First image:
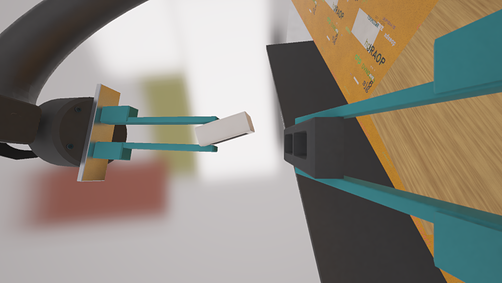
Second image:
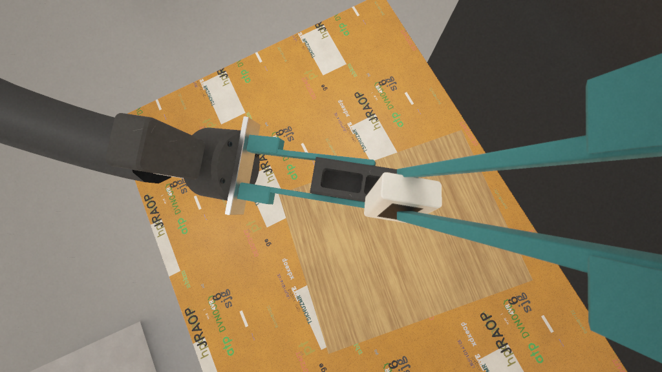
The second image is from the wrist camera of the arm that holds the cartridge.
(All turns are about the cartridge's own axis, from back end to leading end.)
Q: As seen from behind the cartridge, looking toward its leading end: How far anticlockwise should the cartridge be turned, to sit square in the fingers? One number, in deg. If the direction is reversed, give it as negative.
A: 10
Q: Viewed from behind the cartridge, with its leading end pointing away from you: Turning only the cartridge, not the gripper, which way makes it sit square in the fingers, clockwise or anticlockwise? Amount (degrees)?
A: 10 degrees anticlockwise
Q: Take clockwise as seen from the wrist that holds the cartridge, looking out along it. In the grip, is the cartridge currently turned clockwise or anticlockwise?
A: Clockwise
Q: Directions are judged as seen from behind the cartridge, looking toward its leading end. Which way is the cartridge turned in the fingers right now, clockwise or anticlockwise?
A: Clockwise
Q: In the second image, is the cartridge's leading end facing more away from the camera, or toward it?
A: Away
